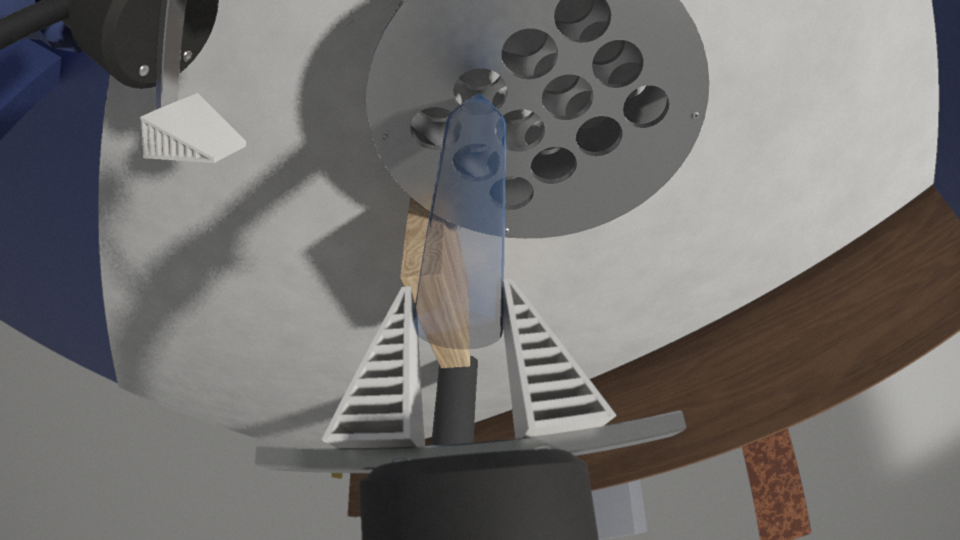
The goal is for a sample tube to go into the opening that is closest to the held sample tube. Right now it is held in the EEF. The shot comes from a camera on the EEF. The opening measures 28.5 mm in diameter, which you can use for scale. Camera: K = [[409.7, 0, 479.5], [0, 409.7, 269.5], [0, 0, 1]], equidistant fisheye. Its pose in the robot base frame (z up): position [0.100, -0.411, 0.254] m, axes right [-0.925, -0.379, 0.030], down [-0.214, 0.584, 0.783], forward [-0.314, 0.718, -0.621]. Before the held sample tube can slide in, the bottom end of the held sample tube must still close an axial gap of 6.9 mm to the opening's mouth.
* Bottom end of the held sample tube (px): x=478, y=99
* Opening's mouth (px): x=480, y=92
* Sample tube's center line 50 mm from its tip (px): x=472, y=161
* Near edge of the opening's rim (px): x=478, y=68
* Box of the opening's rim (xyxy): [453, 68, 507, 115]
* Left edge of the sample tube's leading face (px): x=471, y=99
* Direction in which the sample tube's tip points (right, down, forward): [0.05, -0.82, 0.57]
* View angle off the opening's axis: 27°
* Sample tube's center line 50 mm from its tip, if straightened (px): x=482, y=155
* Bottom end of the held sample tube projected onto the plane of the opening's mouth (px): x=478, y=93
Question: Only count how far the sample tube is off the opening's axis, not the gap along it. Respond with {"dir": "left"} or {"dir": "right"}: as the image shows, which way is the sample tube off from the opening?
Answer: {"dir": "left"}
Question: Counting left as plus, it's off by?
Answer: 1.0 mm
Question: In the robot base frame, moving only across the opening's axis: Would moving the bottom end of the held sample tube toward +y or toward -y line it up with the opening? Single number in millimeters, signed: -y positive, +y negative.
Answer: +0.7
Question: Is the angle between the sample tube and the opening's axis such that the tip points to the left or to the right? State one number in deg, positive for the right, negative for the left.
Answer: +5
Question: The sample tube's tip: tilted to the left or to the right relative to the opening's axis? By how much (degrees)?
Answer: Right, 5°
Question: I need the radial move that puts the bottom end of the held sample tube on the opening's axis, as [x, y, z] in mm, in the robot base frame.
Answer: [-0.8, -0.7, 0.0]
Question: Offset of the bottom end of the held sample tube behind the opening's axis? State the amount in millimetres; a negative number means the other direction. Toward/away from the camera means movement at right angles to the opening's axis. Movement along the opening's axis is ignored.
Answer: +0.3
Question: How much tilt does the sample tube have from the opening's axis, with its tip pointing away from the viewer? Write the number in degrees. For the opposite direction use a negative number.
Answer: -4
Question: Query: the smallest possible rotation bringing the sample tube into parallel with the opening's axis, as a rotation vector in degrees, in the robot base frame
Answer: [5, -3, 0]
